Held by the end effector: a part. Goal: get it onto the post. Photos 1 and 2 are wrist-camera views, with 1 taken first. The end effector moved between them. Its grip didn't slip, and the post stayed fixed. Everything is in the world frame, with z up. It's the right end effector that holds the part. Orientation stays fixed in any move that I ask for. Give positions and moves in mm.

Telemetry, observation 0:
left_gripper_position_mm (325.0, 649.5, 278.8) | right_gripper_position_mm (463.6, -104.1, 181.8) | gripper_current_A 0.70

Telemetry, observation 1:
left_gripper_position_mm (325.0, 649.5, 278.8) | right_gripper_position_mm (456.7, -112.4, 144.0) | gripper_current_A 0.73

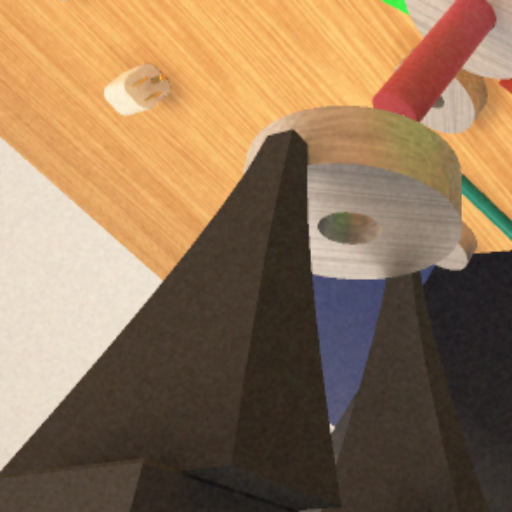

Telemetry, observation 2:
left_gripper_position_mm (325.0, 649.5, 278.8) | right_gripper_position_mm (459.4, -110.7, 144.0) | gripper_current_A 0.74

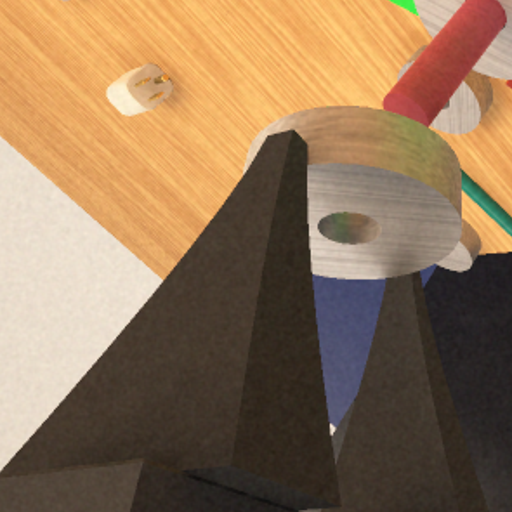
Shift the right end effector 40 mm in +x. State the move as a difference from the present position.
(40.0, 0.0, 0.0)
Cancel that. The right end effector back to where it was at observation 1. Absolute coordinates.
(456.7, -112.4, 144.0)
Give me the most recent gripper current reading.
0.74 A
